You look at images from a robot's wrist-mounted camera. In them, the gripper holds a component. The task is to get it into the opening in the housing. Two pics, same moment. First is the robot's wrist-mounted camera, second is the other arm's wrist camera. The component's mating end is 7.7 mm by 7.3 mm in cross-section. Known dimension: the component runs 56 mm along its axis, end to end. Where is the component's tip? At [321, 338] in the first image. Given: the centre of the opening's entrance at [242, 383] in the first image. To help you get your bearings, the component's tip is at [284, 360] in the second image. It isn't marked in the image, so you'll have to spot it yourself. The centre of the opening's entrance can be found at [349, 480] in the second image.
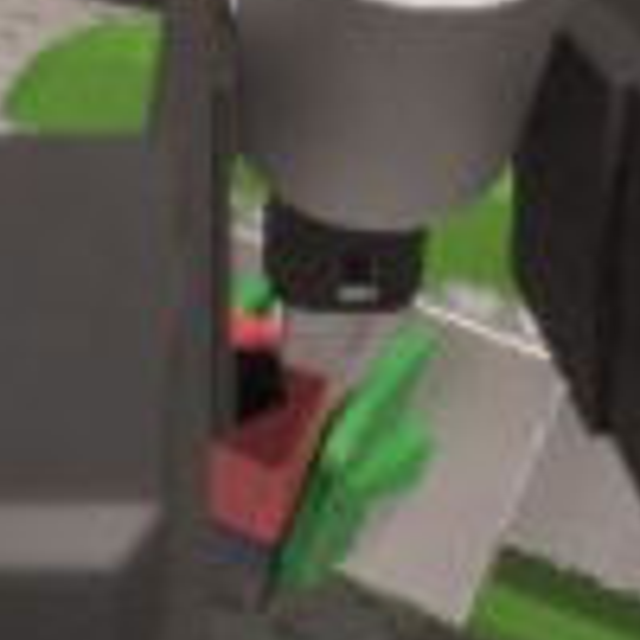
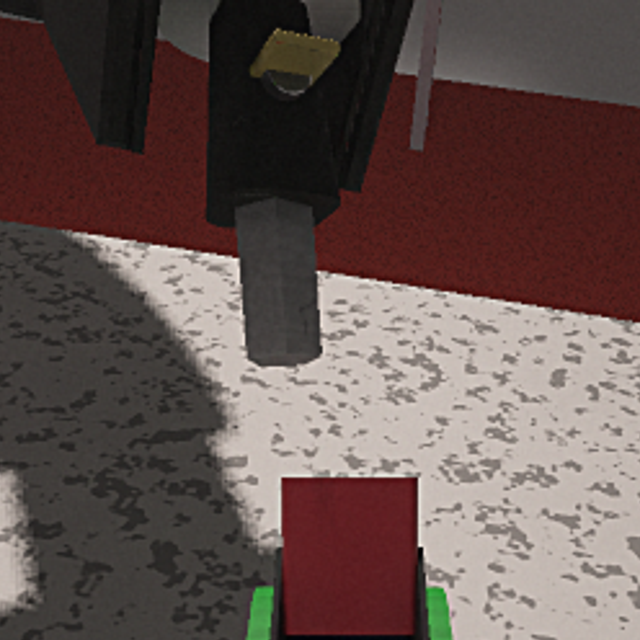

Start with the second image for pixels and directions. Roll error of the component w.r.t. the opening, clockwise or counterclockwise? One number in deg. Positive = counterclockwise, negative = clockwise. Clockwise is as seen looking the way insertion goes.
26

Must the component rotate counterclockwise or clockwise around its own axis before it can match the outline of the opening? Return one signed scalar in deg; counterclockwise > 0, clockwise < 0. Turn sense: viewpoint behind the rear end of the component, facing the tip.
-26

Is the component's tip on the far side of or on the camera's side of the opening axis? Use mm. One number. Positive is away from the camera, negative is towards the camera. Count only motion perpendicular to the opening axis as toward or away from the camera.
-0.3

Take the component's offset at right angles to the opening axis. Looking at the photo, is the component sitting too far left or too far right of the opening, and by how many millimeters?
Too far left, 6.8 mm

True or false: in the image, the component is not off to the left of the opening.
False

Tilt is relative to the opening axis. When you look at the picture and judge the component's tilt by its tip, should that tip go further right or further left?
The tip should go further left.
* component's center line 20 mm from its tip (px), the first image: [351, 208]
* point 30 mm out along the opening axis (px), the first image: [248, 189]
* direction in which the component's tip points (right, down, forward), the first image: [-0.06, 0.61, 0.79]
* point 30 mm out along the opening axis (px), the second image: [349, 177]
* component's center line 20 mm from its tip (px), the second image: [268, 153]
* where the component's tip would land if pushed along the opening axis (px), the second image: [285, 480]
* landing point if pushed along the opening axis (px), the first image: [314, 407]
